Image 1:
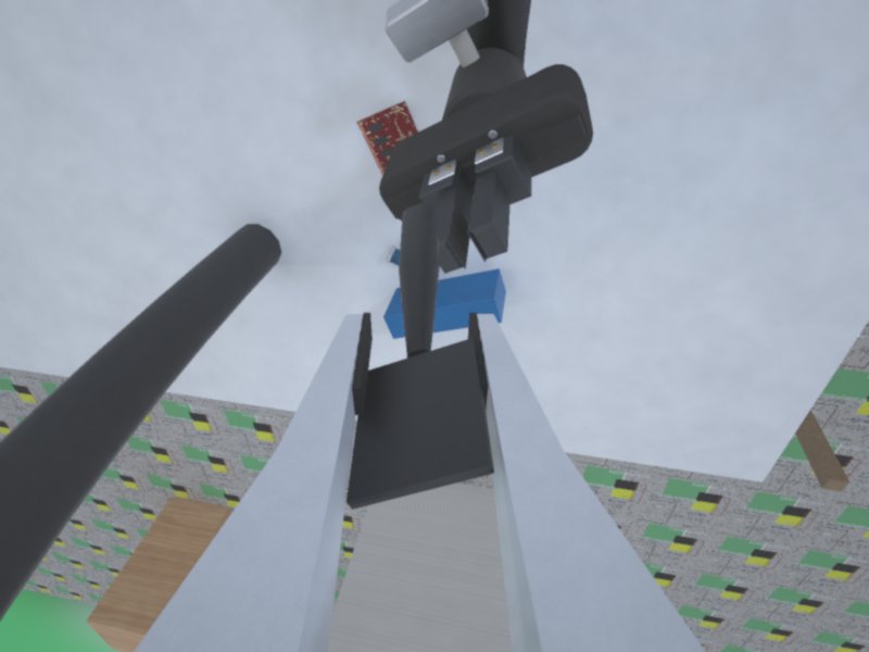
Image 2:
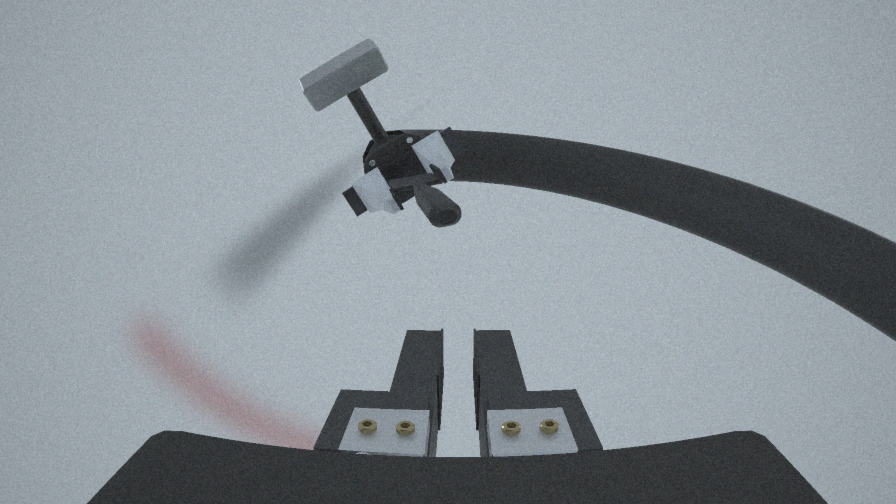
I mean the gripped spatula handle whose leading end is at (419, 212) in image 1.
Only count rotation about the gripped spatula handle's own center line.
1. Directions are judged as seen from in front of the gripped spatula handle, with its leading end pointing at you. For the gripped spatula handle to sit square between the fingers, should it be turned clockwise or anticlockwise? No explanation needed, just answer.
Anticlockwise

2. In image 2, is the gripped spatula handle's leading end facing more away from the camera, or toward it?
Toward

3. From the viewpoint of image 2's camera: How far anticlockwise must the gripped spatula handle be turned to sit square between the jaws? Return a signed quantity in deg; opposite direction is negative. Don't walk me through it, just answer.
21.9

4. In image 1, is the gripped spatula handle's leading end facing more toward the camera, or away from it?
Away
